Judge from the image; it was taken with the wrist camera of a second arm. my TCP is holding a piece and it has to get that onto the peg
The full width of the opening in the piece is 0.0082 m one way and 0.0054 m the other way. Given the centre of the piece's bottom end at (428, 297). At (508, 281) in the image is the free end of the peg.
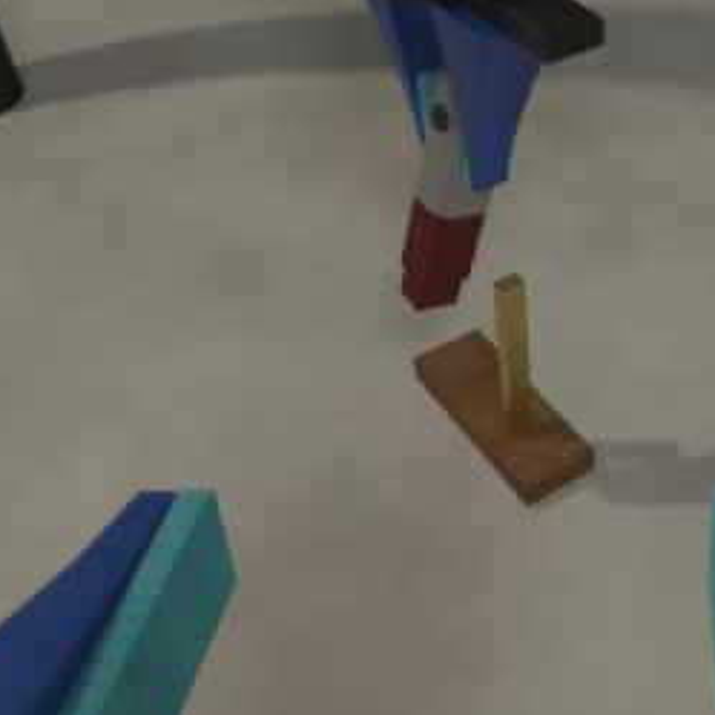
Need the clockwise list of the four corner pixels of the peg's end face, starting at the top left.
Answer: (492, 282), (515, 272), (525, 281), (502, 291)
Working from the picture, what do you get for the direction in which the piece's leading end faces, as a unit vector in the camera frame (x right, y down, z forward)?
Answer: [-0.29, 0.76, 0.58]
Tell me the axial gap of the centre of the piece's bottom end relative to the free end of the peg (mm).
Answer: 5 mm
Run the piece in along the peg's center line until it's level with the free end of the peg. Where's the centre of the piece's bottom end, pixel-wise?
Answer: (430, 311)
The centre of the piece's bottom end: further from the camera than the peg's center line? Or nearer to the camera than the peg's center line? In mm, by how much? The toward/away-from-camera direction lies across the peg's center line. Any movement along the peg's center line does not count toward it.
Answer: Nearer, 9 mm
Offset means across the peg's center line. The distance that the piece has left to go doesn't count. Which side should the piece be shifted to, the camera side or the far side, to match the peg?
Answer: The far side, 9 mm.
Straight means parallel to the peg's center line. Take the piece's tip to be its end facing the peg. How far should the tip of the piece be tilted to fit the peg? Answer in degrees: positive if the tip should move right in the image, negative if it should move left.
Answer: +17°
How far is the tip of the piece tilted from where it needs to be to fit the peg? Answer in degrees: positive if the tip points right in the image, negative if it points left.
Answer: -17°
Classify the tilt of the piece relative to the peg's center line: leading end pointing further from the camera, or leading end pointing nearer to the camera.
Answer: Nearer
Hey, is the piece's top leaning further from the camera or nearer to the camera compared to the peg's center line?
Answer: Further
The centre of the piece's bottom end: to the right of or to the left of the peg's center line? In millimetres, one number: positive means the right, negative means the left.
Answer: -22
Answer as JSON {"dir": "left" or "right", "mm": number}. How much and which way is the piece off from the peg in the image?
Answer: {"dir": "left", "mm": 22}
